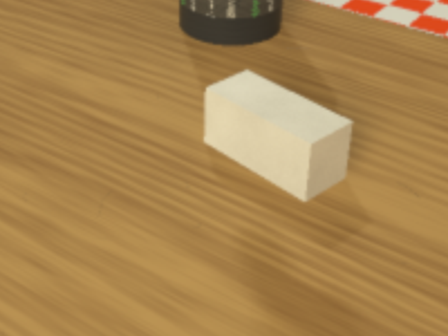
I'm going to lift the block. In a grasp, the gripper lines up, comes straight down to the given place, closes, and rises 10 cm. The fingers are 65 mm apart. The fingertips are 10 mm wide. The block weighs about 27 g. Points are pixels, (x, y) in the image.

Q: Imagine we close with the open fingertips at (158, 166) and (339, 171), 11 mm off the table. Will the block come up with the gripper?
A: No
